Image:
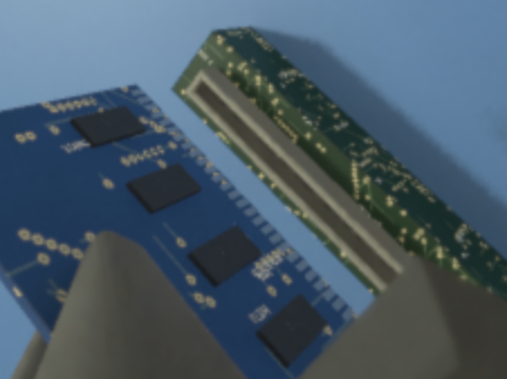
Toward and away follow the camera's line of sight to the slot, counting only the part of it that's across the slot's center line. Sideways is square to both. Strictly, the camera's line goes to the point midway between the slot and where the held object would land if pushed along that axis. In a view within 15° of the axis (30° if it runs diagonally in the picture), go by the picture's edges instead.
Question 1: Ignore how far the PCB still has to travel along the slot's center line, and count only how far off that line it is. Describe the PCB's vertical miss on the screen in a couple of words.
Too far up
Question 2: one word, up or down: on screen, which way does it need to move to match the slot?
down
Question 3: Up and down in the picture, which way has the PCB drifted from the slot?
Up
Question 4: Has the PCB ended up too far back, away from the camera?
No
